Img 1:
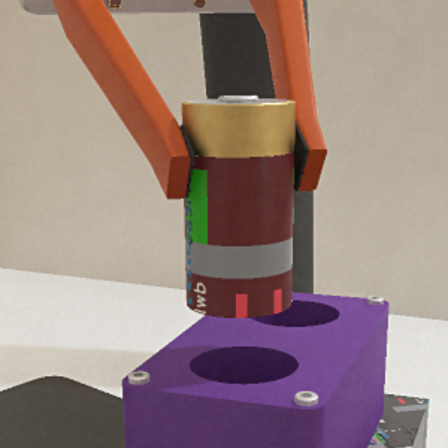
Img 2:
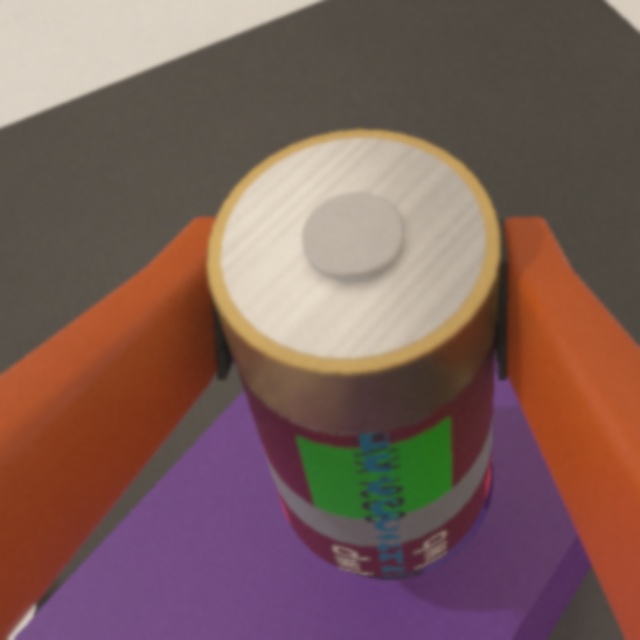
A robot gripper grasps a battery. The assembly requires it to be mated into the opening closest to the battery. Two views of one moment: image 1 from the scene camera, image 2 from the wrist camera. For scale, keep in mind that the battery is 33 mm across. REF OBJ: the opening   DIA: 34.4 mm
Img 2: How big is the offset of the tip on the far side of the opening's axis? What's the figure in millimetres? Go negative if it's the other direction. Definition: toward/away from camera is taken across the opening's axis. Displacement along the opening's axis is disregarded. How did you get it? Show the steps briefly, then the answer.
Img 2: tip at (385, 465), opening at (394, 474)
Img 1: tip at (238, 303), opening at (243, 364)
Let g be the gap along the axis, d the offset away from img 2's camera, and s the offset to the right in img 2
s ≈ -1.3 mm
In img 2 it looks 1.6 mm out along the axis: 0.39 g + 0.92 d + 0.01 s = 1.6
In img 1 it looks 18.9 mm out along the axis: 0.94 g - 0.31 d - 0.15 s = 18.9
Solving: g = 18.0 mm, d = -5.9 mm
So: -5.9
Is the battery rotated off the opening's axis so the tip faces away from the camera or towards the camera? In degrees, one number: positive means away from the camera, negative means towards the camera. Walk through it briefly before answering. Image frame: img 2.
If it were straight, the battery would be seen about 24° from end-on
It's seen about 23° from end-on
Its tail end leans 24 - 23 = 1° towards the camera, so its tip points away from the camera
So: 1
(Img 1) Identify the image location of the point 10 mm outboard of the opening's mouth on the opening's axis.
(243, 333)
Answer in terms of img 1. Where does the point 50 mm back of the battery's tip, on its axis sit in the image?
(238, 140)
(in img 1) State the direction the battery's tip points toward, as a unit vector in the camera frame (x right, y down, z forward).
[0.01, 0.94, 0.33]
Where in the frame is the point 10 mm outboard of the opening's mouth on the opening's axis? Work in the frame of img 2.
(391, 449)
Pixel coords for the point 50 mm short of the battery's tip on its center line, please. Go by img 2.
(361, 291)
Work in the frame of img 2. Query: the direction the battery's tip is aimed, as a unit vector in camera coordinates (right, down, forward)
[0.01, 0.69, 0.73]
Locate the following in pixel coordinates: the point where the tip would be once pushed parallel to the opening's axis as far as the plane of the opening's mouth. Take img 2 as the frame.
(390, 510)
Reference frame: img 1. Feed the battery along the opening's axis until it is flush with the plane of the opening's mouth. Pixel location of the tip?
(239, 357)
